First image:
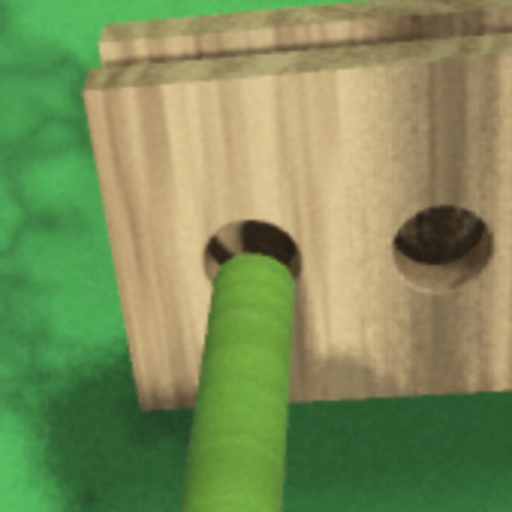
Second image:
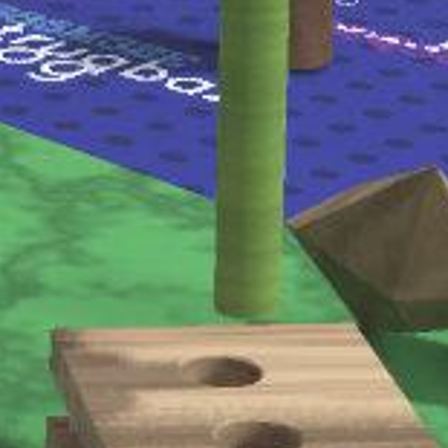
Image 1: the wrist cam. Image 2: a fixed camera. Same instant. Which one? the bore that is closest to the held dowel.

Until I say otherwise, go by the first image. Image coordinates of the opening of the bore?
(251, 263)
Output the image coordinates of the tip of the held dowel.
(253, 287)
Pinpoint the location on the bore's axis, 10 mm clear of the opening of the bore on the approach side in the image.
(249, 304)
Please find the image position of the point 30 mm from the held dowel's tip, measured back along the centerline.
(237, 451)
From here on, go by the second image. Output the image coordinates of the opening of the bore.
(220, 370)
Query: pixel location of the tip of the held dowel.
(246, 308)
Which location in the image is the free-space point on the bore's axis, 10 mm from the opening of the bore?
(225, 312)
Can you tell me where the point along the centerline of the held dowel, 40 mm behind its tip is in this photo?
(253, 60)
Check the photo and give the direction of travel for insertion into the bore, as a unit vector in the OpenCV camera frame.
[-0.05, 0.88, 0.47]
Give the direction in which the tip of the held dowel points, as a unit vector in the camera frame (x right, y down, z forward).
[0.01, 0.90, 0.44]
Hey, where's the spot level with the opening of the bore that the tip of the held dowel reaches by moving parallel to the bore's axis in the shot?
(241, 372)
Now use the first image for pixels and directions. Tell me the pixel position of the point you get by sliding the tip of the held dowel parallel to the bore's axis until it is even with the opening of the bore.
(255, 243)
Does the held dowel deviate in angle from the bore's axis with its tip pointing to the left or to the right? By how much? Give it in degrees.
Right, 2 degrees
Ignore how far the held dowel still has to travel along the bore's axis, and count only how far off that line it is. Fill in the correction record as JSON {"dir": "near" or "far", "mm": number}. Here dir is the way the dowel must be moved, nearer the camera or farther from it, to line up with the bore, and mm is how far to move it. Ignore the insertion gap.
{"dir": "far", "mm": 3}
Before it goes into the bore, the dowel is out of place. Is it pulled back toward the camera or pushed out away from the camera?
Pulled back
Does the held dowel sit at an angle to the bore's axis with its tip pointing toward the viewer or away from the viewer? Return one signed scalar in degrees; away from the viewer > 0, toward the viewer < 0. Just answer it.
-3
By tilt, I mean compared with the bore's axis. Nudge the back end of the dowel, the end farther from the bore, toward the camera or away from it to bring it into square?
Toward the camera
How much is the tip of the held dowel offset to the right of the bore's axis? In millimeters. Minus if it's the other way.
0
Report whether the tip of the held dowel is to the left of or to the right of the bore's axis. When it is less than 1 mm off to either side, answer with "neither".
neither
